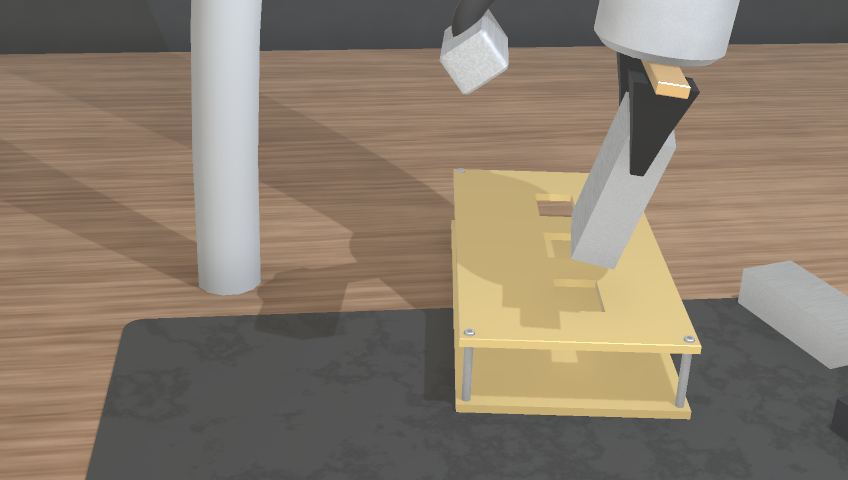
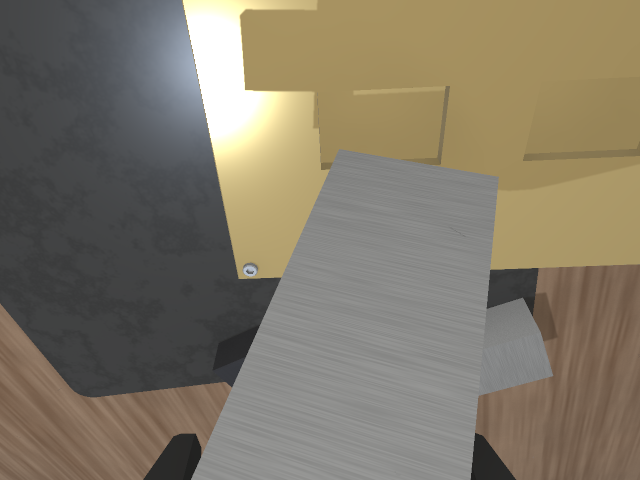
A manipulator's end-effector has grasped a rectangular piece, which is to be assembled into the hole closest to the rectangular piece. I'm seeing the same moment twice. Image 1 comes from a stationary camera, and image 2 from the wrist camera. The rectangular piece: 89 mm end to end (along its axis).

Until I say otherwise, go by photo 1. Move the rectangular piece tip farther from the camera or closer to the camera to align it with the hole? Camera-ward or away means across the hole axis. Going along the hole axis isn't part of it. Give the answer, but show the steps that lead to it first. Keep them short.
Photo 1: tip at (592, 241), hole at (578, 294)
Photo 2: tip at (409, 199), hole at (381, 130)
Let g be the gap along the axis, d the offset away from photo 1's camera, and s the offset to the right in photo 1
s ≈ 4.8 mm
In photo 1 it looks 31.1 mm out along the axis: 0.89 g + 0.46 d = 31.1
In photo 2 it looks 2.3 mm across the axis (right is positive): 0.9 d - 0.43 s = 2.3
Solving: g = 32.4 mm, d = 4.8 mm
=> closer

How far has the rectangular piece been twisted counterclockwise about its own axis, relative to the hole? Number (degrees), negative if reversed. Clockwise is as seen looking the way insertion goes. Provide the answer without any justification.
-3

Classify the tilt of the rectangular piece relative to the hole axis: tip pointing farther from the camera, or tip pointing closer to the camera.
farther
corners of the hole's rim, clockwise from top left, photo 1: (552, 278), (596, 280), (605, 311), (559, 310)
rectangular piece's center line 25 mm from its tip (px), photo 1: (607, 209)
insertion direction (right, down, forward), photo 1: [-0.03, 0.91, 0.42]
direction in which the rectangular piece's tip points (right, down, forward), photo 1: [-0.23, 0.70, 0.67]
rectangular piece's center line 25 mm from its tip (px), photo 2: (390, 273)
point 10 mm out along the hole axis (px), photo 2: (385, 144)
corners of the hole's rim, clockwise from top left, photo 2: (317, 92), (450, 85), (440, 164), (321, 169)
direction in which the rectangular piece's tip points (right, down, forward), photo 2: [0.30, -0.73, 0.61]
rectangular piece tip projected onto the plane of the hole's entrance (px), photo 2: (393, 146)
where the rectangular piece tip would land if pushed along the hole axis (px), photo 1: (586, 291)
